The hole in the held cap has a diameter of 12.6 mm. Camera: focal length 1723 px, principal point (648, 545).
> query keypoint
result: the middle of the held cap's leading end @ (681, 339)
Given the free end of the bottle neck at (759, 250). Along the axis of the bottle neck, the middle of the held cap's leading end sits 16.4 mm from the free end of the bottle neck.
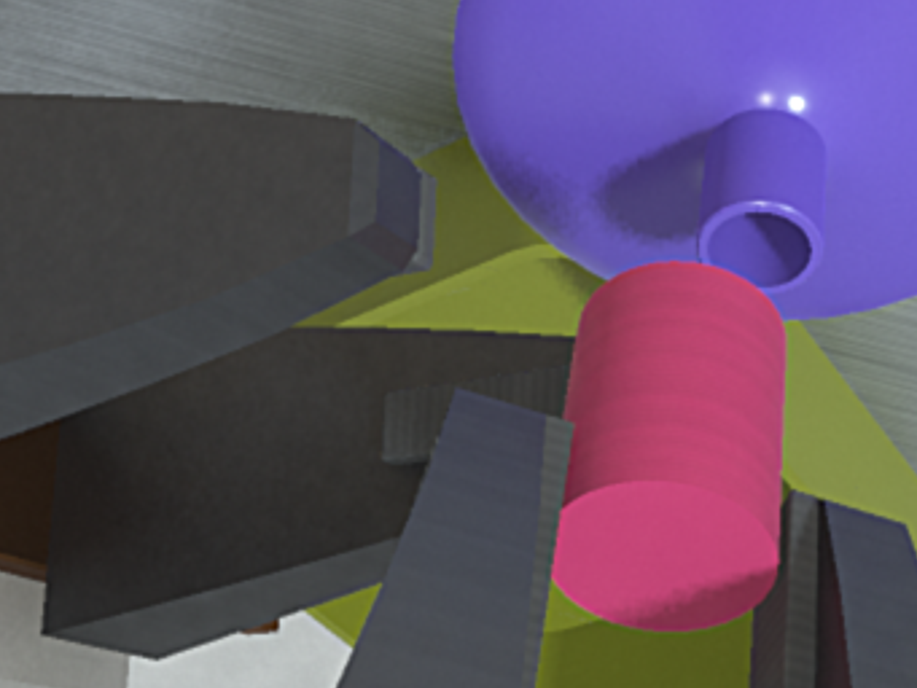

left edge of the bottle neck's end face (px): (696, 245)
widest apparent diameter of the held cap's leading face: 210 px
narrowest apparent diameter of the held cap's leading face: 154 px
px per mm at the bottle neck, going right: 11.4
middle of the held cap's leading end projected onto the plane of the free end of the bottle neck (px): (696, 199)
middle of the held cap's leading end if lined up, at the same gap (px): (749, 390)
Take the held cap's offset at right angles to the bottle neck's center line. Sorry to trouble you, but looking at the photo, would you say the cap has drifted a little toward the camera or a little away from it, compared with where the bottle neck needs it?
toward
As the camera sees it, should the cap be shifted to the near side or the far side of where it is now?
the far side
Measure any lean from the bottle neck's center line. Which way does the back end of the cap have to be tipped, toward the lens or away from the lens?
Away from the lens
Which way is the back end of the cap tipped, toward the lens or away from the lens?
Toward the lens
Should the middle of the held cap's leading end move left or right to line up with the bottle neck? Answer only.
right
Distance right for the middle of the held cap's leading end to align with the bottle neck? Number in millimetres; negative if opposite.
5.8
